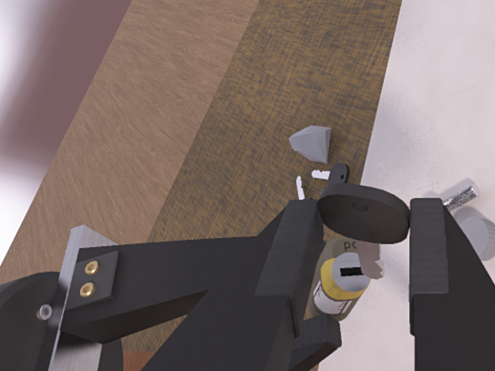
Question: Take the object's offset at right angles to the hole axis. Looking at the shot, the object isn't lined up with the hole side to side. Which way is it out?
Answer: Right
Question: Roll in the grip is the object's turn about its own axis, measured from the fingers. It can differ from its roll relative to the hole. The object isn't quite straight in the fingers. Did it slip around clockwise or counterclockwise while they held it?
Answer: It slipped around clockwise, 11.7 degrees.
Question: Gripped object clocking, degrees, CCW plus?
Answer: -11.7°
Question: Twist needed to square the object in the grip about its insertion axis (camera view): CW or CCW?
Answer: CCW
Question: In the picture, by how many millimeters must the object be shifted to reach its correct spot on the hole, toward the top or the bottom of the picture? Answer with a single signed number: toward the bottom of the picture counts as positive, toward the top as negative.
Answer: -2.5 mm
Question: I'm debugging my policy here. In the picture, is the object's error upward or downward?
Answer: Downward
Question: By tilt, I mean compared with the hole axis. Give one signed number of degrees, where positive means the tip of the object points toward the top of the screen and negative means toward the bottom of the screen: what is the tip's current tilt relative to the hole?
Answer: 4.2
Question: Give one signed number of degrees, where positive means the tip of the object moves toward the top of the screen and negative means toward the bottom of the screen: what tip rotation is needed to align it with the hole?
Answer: -4.2
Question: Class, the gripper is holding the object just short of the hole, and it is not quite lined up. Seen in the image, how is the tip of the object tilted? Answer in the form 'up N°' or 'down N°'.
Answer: up 4.2°
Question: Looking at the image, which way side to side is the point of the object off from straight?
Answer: Right
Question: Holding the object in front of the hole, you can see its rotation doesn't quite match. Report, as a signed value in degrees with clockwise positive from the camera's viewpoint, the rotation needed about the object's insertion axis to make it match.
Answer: -23.8 degrees
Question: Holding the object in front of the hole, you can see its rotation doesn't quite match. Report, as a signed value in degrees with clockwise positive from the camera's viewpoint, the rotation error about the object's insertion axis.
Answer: +23.8 degrees
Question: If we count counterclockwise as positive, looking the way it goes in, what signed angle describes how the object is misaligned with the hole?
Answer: -23.8°
